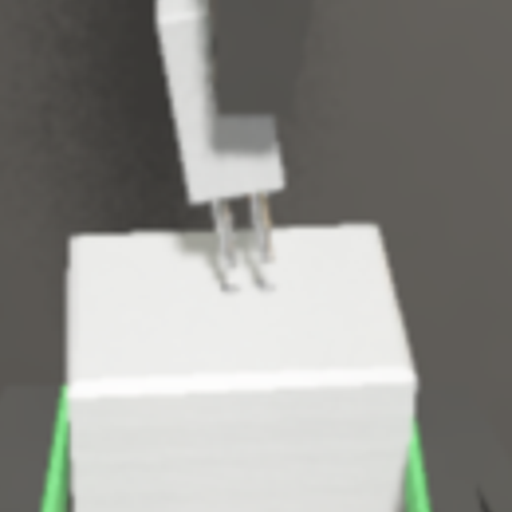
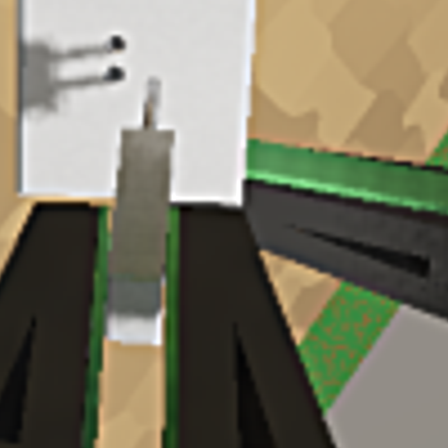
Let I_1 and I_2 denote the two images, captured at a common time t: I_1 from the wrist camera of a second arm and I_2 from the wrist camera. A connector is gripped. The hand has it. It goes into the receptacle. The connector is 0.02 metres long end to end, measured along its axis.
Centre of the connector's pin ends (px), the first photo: (249, 263)
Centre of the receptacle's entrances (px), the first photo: (248, 286)
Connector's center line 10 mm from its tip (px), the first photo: (228, 139)
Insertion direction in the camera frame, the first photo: [-0.01, 0.86, 0.51]
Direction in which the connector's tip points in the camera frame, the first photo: [0.14, 0.86, 0.49]
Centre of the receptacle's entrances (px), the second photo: (114, 60)
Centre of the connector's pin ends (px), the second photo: (152, 95)
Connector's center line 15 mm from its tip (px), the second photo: (139, 249)
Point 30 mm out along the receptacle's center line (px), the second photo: (95, 328)
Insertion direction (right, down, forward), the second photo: [0.03, -0.44, 0.90]
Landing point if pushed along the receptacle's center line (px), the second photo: (153, 64)
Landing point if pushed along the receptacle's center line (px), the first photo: (248, 312)

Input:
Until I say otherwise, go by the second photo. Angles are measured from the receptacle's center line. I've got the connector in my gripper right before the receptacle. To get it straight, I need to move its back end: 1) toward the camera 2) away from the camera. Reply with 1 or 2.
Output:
1

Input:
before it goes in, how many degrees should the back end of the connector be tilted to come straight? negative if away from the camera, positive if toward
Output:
+8°

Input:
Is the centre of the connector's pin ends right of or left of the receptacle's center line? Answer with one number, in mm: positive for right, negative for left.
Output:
2.9
